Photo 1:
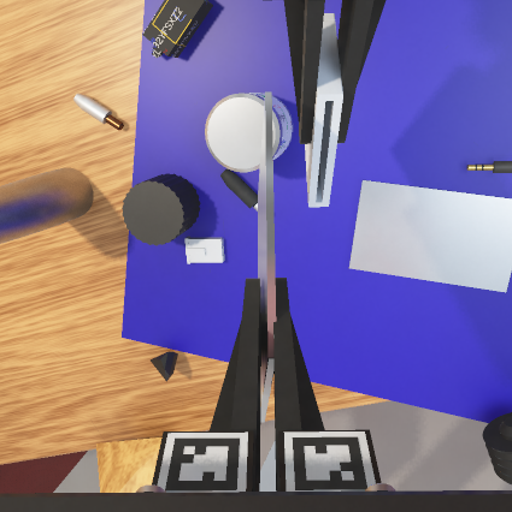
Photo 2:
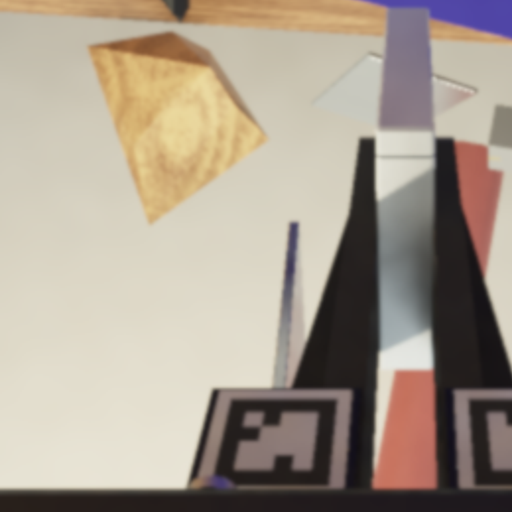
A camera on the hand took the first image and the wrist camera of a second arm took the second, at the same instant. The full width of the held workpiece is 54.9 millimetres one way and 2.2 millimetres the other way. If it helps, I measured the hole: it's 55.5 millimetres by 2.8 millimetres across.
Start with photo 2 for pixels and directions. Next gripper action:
Twist the held workpiece 4 degrees counterclockwise, as seen from its rear end. Move the held workpiece 23 mm right and 5 mm away from the camera. Then slide it straight in.
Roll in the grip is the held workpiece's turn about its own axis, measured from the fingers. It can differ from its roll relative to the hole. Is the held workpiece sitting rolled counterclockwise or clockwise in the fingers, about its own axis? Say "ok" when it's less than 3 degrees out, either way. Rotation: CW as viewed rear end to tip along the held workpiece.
clockwise
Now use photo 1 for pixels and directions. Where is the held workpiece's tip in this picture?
(263, 149)
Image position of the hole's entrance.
(323, 157)
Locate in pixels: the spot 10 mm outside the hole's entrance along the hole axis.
(325, 178)
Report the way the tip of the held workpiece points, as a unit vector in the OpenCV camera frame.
[0.00, -0.86, 0.51]
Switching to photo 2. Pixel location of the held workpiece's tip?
(287, 293)
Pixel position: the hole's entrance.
(407, 267)
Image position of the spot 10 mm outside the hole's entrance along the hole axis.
(407, 311)
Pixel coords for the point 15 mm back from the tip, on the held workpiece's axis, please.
(291, 359)
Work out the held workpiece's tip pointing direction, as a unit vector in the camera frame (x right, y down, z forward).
[0.00, -0.92, -0.39]
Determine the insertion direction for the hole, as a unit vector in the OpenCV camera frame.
[0.00, -0.92, -0.39]
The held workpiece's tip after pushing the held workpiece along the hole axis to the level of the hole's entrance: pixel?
(286, 286)
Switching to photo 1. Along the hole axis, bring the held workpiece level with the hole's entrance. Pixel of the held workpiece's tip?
(263, 146)
